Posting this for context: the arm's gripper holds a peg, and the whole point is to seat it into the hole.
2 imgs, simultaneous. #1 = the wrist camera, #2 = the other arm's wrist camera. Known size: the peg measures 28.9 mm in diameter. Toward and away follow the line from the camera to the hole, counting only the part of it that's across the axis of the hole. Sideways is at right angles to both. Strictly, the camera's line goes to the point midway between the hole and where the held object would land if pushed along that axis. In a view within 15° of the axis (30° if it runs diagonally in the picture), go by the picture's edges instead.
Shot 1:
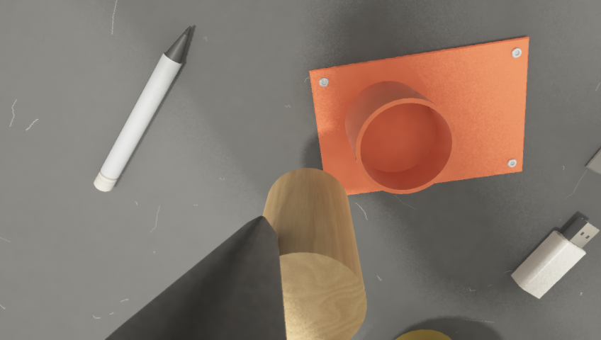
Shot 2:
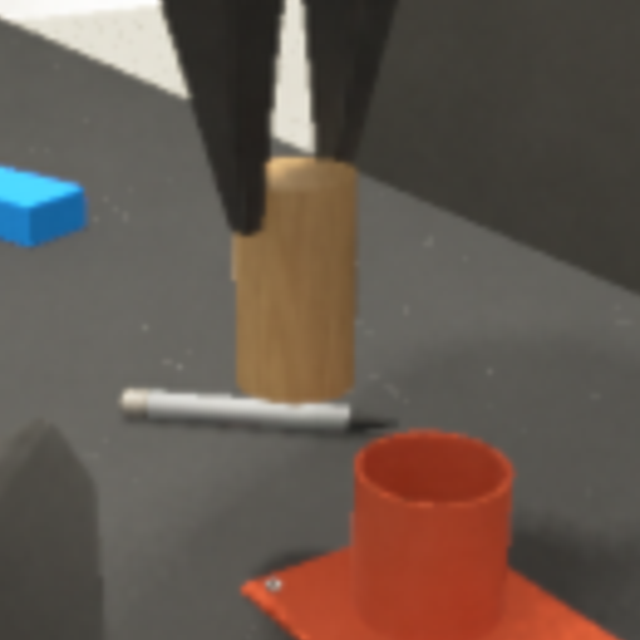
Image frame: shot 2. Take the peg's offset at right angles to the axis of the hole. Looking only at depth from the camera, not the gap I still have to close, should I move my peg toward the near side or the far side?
Toward the near side.
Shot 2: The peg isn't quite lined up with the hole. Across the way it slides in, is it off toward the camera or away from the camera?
away
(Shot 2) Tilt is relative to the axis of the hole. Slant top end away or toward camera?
toward
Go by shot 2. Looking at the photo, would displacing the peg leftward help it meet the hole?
No
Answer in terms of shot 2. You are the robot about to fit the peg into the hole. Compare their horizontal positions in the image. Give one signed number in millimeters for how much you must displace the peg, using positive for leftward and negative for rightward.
-33.1 mm
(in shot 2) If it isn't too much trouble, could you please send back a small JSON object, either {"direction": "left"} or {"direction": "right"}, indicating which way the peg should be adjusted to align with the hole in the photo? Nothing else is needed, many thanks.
{"direction": "right"}
